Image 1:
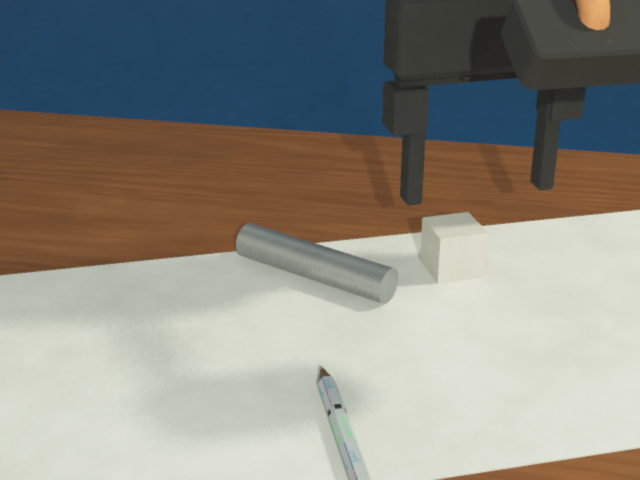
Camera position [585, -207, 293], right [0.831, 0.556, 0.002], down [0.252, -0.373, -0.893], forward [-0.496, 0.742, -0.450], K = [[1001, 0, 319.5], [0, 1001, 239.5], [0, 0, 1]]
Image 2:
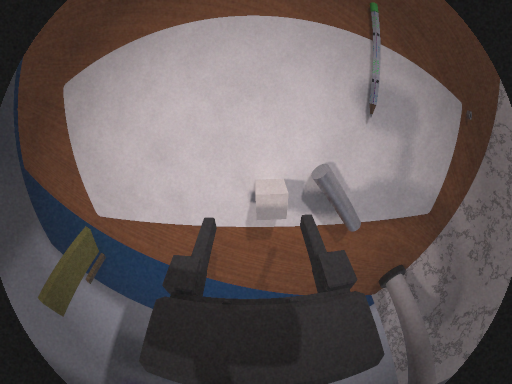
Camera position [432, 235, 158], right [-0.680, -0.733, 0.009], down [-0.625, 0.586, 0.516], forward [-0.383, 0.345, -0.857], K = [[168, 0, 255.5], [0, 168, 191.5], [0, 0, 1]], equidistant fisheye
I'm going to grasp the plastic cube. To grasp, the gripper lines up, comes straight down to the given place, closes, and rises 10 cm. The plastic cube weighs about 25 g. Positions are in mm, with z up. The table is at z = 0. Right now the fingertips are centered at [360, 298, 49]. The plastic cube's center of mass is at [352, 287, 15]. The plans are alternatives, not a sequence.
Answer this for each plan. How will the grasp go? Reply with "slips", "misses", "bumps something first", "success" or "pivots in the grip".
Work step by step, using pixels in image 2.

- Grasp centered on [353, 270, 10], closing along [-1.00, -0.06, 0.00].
Open fingertips: [255, 162] and [303, 205]
Their height above the table: 10 mm
Way in: clear.
The fingers overlap it by 20 mm from their tips.
They meet a corner or a slope.
That's too steep for friction to hold.
Answer: slips

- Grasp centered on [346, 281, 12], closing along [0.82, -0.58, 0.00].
Open fingertips: [275, 163] and [280, 223]
Their height above the table: 12 mm
Way in: clear.
The fingers overlap it by 18 mm from their tips.
Width at the pads: 30 mm
Once gripped, the pads press on it head-on.
Weight: about 25 g
Center of mass: [270, 198], 10 mm horizontally from the middle of where it's gripped
The pads can hold that.
Answer: success
